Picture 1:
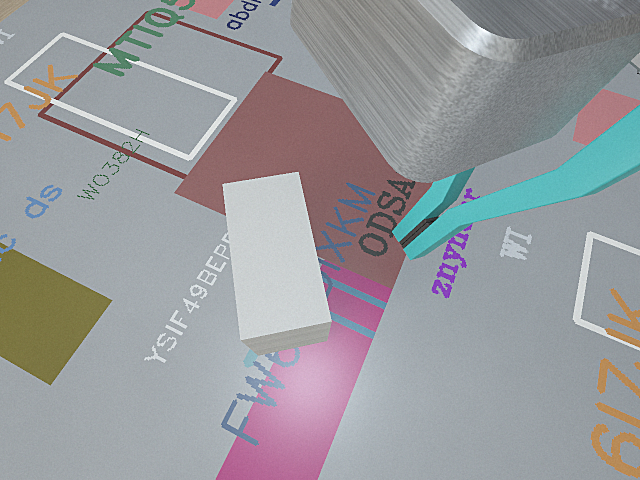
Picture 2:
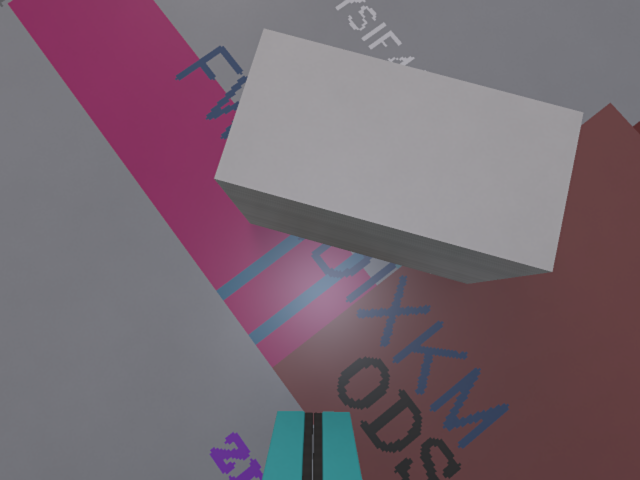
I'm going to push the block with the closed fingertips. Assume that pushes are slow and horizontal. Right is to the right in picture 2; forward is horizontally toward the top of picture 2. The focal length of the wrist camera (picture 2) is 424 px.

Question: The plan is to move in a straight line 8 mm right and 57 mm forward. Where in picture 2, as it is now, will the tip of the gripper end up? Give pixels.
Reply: (346, 190)

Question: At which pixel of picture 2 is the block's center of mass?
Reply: (383, 178)

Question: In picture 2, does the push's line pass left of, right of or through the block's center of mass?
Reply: Left of it

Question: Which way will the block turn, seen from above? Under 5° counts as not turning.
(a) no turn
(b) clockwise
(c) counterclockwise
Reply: b
